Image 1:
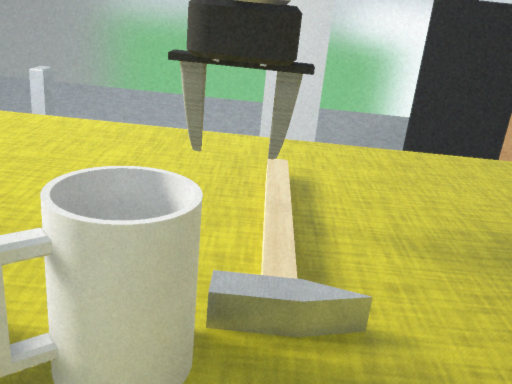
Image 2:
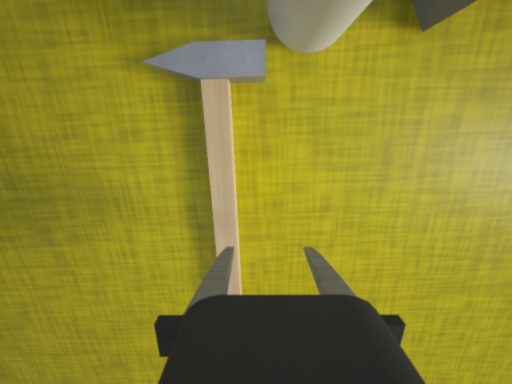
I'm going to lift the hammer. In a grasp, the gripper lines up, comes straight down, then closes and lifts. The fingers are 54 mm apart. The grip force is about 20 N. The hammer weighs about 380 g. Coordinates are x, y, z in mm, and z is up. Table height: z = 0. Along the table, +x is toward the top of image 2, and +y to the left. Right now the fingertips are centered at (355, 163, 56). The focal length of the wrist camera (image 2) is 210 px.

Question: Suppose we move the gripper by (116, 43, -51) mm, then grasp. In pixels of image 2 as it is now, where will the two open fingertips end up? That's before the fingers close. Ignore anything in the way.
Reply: (187, 97) and (249, 97)

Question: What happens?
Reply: It's held firmly, and lifts cleanly.

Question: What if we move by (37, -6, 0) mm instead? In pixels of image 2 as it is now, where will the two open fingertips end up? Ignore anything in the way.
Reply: (241, 204) and (314, 204)

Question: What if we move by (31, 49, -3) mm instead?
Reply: (170, 210) and (241, 209)
